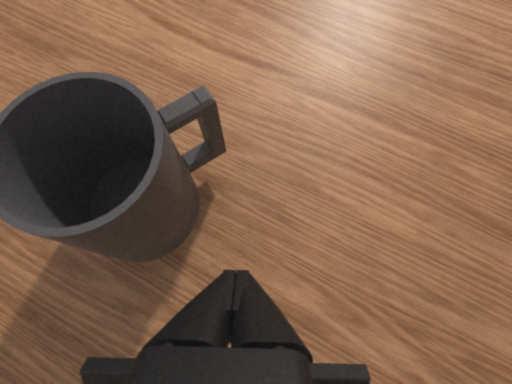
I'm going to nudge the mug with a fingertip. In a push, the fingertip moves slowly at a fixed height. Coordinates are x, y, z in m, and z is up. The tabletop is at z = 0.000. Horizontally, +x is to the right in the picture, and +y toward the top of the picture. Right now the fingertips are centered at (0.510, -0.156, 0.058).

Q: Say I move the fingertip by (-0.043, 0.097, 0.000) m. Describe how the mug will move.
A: It slides, and turns counterclockwise by about 15° (seen from above).

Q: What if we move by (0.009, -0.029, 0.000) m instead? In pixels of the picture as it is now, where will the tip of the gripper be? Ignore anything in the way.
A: (256, 354)

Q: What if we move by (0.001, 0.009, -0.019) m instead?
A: (240, 269)

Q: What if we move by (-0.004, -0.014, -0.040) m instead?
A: (233, 313)

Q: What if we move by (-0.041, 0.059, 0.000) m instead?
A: (160, 168)
